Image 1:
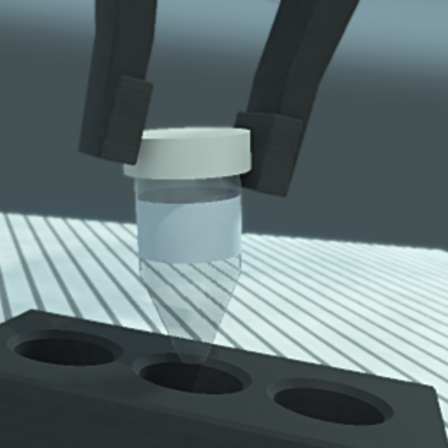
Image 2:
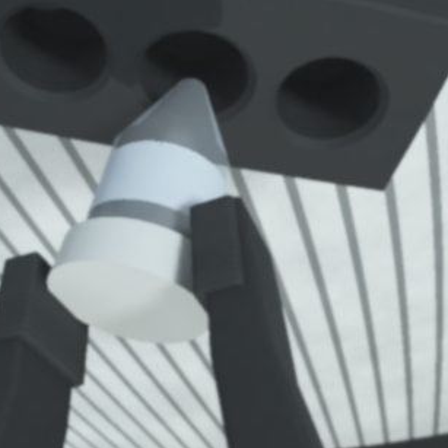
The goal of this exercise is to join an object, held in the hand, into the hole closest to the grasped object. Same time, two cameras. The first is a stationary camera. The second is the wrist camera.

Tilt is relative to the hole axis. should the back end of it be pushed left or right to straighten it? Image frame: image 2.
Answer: right
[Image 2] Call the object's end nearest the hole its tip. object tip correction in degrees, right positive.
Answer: -9
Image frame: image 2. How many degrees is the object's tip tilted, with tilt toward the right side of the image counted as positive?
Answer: 9°
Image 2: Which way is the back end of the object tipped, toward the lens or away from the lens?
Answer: Away from the lens
